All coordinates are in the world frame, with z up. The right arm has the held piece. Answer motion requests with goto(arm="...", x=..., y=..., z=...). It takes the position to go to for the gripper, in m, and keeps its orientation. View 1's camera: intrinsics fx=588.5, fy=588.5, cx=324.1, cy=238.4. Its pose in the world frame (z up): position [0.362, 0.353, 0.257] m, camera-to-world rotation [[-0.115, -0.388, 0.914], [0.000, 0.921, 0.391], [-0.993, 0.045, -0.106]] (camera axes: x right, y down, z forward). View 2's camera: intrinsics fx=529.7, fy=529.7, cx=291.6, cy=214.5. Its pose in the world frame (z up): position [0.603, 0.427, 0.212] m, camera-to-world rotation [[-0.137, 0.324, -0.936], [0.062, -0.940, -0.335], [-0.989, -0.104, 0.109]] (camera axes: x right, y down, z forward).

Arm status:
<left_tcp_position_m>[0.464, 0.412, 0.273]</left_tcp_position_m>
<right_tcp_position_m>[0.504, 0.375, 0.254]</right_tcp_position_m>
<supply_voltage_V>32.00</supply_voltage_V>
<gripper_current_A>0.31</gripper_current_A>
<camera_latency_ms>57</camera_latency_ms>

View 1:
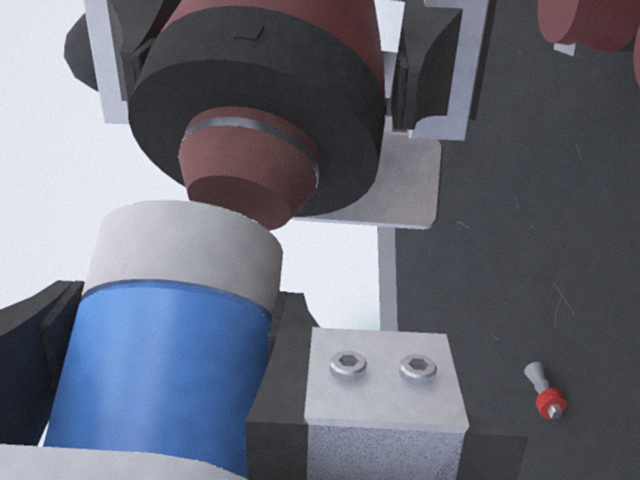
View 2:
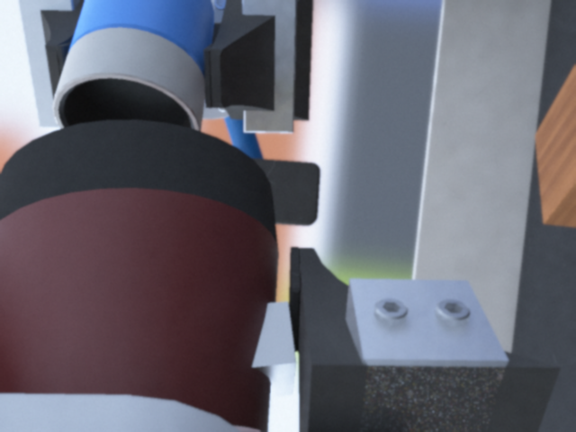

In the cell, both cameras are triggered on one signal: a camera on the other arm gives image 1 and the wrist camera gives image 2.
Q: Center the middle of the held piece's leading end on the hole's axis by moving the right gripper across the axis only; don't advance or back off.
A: goto(arm="right", x=0.502, y=0.371, z=0.261)
